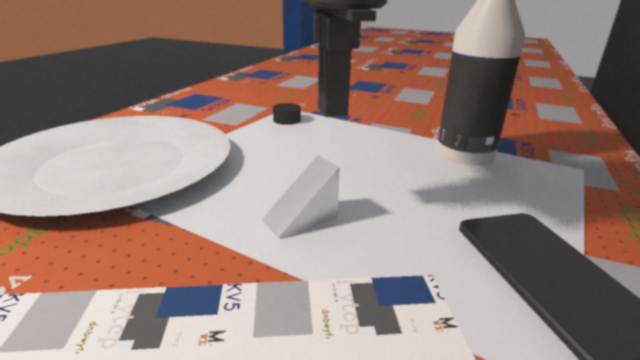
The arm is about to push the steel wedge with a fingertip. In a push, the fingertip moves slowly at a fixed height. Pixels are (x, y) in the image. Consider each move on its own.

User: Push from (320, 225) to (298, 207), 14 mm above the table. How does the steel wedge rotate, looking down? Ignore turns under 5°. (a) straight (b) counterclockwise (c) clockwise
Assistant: c

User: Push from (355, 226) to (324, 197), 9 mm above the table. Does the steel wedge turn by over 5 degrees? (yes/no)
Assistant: yes

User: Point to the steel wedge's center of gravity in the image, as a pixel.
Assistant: (308, 200)

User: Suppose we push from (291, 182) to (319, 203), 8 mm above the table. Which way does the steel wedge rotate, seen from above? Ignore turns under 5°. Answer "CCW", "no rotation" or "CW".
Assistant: CW

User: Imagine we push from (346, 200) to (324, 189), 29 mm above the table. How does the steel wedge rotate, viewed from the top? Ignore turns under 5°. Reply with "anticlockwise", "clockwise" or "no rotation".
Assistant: anticlockwise

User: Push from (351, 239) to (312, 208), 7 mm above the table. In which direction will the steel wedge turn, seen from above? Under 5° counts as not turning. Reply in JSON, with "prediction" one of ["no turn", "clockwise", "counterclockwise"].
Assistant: {"prediction": "counterclockwise"}

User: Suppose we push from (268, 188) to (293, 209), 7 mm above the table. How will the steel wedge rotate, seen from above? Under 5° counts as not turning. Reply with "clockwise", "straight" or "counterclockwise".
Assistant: counterclockwise

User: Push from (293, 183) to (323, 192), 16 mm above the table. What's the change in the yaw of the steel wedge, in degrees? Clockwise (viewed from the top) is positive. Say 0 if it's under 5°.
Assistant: 37

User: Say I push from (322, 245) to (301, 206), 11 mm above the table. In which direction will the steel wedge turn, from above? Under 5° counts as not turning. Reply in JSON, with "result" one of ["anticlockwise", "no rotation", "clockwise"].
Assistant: {"result": "clockwise"}

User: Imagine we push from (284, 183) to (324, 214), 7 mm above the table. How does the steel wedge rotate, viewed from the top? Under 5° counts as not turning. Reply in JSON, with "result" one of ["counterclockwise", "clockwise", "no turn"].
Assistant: {"result": "clockwise"}
